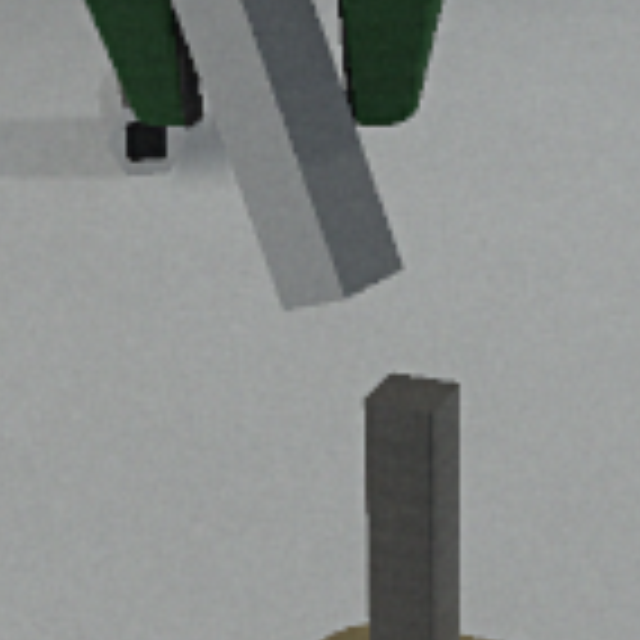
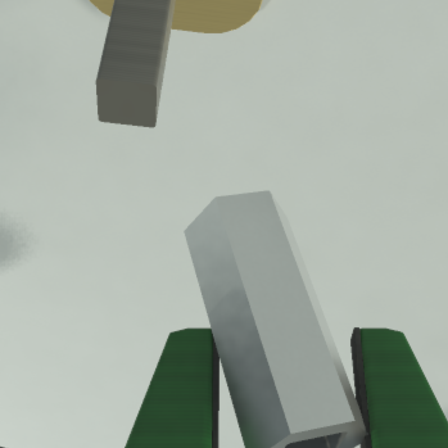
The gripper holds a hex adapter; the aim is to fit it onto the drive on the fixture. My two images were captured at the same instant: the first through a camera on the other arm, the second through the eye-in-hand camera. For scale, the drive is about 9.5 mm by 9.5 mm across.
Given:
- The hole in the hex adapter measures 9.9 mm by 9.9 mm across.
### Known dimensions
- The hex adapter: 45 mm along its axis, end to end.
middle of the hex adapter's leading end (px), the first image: (341, 282)
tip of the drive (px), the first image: (411, 392)
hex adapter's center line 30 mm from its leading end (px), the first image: (270, 77)
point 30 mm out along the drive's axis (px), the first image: (409, 163)
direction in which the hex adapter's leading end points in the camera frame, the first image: [0.35, 0.89, 0.30]
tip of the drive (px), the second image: (126, 104)
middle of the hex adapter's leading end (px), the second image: (236, 222)
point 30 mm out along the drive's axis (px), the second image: (97, 258)
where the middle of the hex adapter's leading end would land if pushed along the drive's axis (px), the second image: (237, 209)
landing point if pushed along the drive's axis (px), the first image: (342, 303)
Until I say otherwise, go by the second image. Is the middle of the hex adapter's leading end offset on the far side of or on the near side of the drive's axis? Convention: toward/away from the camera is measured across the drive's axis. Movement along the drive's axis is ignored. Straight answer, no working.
far side
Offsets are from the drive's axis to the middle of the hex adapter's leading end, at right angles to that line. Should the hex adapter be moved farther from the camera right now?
No
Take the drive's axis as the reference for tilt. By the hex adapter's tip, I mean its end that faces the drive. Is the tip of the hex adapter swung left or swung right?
It's swung left.
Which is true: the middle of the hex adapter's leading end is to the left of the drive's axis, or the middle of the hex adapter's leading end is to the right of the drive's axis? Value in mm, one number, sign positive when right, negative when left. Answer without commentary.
21.1
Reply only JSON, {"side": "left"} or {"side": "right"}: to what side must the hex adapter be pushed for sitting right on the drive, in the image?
{"side": "left"}
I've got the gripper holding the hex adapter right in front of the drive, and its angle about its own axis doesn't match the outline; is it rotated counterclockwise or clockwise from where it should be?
It's rotated 2° clockwise from where it should be.
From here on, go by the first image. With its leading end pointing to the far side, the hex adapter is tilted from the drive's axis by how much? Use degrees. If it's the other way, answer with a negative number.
-6
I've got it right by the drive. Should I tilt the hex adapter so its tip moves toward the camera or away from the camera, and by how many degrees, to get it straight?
Tip away from the camera, 6°
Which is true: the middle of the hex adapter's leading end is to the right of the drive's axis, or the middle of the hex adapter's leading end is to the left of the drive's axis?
left
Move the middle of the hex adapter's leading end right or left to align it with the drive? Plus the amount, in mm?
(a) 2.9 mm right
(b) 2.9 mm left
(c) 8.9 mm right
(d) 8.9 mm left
c
